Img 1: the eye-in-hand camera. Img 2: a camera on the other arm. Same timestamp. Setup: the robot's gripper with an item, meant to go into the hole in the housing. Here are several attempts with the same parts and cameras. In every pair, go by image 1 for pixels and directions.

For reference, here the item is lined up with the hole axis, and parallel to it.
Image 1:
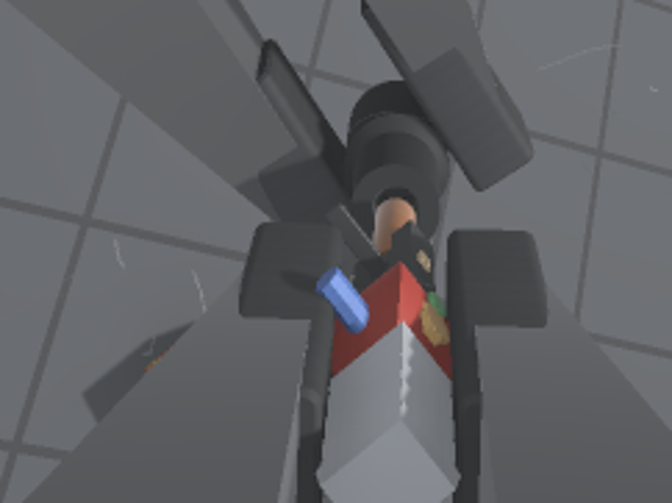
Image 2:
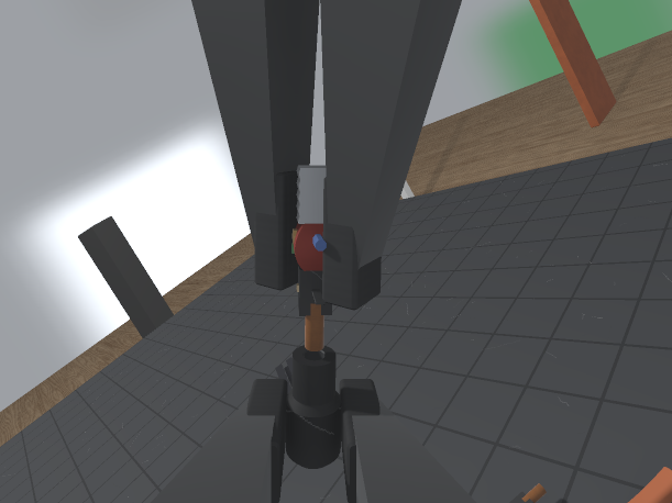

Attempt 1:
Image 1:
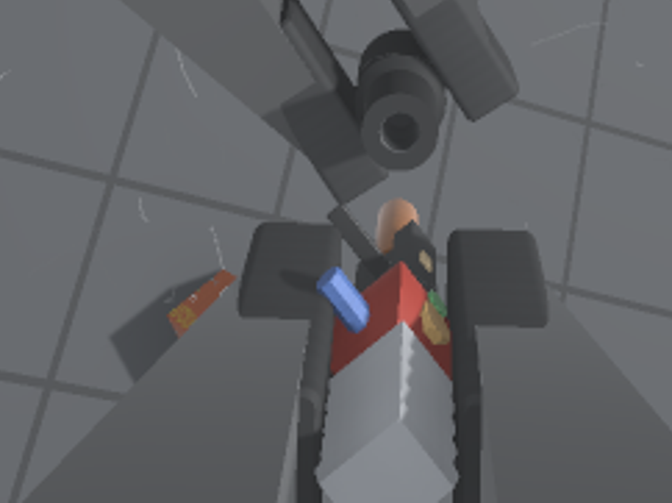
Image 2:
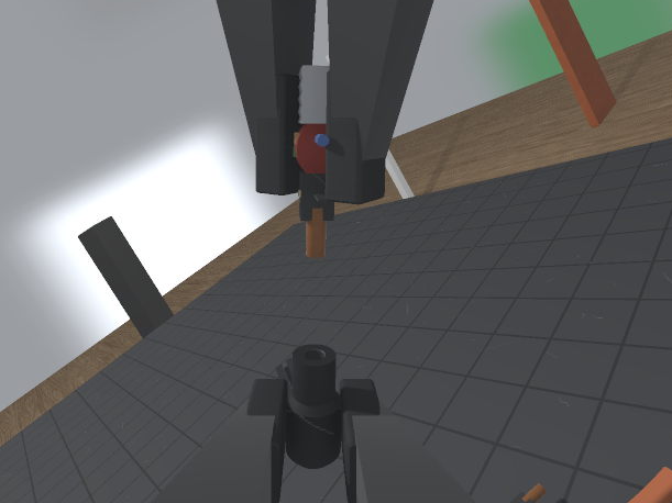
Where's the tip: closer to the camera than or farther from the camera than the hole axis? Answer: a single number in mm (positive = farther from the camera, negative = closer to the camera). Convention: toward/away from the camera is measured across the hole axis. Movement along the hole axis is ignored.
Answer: 0

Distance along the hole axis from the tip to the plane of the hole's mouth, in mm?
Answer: 25 mm

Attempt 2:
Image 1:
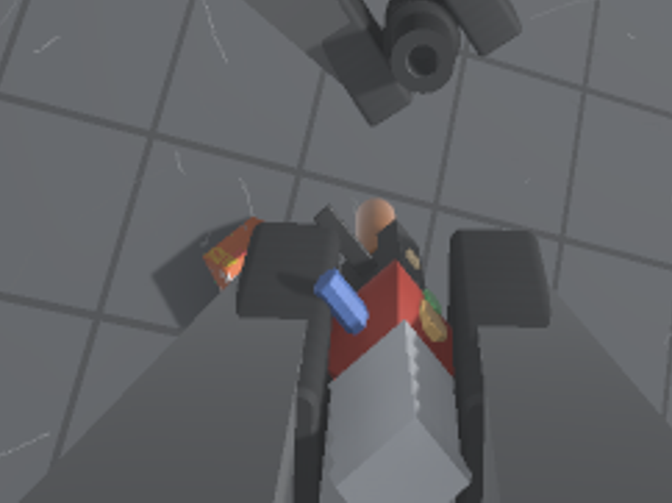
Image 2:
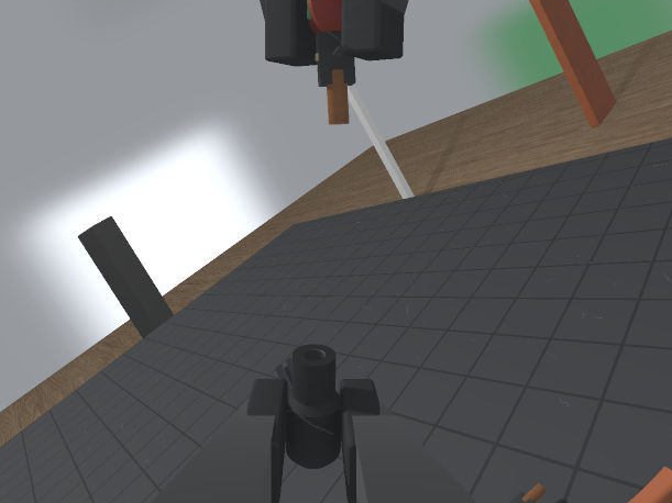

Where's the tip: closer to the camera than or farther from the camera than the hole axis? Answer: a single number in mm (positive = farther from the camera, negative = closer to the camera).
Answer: 0

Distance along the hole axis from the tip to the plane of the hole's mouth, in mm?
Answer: 56 mm
